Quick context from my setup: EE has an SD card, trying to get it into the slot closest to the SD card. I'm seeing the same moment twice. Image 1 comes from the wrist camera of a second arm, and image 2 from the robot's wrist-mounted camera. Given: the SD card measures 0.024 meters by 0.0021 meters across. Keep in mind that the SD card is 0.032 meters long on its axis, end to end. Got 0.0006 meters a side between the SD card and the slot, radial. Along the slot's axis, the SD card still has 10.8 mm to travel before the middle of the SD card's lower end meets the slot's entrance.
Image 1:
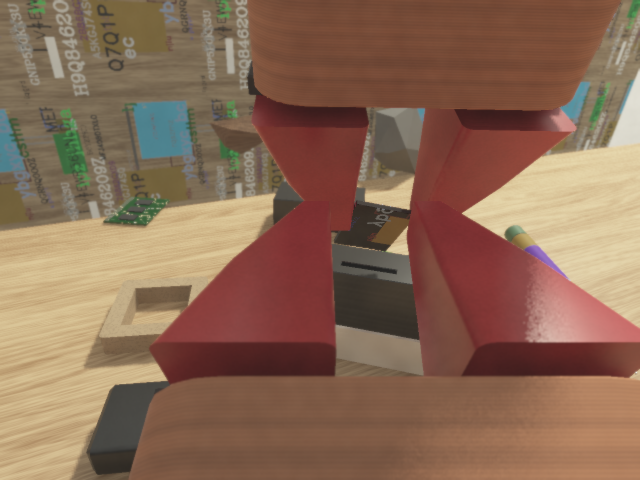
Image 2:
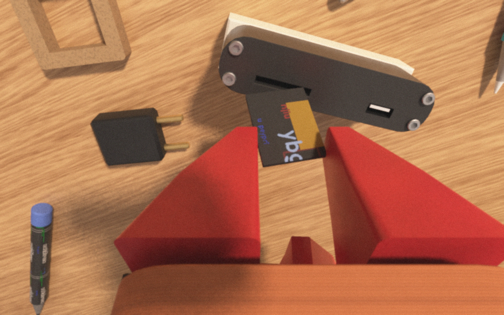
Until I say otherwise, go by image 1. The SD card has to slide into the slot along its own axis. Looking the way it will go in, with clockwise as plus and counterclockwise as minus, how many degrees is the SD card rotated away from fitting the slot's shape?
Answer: -15°
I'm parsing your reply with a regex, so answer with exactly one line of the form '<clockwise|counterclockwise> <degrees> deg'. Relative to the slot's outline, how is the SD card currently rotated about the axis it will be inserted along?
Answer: counterclockwise 15 deg
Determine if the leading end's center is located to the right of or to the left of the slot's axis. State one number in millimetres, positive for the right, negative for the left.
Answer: -4.8
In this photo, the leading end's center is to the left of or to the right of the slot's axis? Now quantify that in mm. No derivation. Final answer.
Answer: left, 4.8 mm
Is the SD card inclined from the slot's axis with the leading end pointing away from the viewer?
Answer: yes
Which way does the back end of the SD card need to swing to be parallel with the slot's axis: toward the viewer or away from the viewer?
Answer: away
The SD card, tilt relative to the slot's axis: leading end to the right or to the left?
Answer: left
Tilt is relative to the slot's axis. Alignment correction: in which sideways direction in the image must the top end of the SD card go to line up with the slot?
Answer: Left
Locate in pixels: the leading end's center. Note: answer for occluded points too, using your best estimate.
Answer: (360, 245)
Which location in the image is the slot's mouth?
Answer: (368, 267)
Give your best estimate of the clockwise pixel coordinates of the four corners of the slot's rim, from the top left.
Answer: (341, 261), (396, 269), (396, 273), (340, 265)
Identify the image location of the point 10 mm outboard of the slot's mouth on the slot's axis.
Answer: (370, 248)
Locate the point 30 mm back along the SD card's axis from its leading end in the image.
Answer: (385, 210)
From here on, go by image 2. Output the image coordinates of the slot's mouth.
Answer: (283, 86)
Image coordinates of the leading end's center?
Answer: (274, 92)
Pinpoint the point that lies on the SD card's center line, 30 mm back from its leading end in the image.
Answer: (293, 156)
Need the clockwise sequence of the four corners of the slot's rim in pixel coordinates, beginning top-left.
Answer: (256, 75), (311, 89), (309, 96), (254, 83)
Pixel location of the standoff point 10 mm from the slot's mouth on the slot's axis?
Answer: (285, 94)
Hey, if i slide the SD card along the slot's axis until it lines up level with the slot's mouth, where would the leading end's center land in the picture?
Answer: (272, 83)
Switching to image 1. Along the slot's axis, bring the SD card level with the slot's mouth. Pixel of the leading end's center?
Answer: (357, 265)
